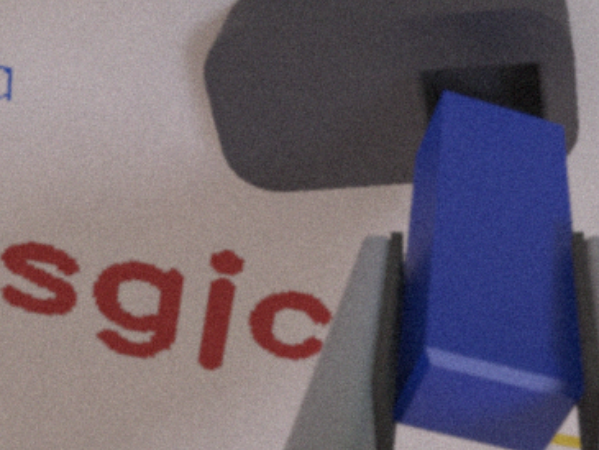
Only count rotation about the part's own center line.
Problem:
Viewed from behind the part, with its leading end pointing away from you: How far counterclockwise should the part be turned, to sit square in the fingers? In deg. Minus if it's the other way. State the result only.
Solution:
20.4

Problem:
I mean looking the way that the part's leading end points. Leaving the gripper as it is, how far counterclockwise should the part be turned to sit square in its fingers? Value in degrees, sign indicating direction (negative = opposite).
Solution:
20.4

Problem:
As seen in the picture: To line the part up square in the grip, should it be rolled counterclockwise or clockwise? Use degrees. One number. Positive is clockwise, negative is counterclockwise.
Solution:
-20.4

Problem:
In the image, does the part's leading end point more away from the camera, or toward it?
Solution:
Away
